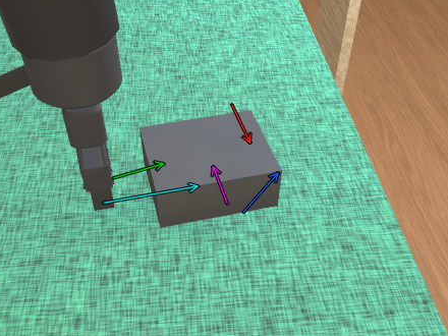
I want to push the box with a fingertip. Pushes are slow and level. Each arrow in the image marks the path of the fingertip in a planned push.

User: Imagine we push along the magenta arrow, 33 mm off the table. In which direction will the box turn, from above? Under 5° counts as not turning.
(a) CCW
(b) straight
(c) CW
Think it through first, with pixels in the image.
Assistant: The push goes from (227, 203) to (213, 166).
In the image, it goes mostly up.
The center of mass is at (207, 166). Projected to the push's height, it's at (207, 155).
The push's line passes through the center of mass.
Pushing up, through the center of mass, slides it with almost no turn.
Answer: b
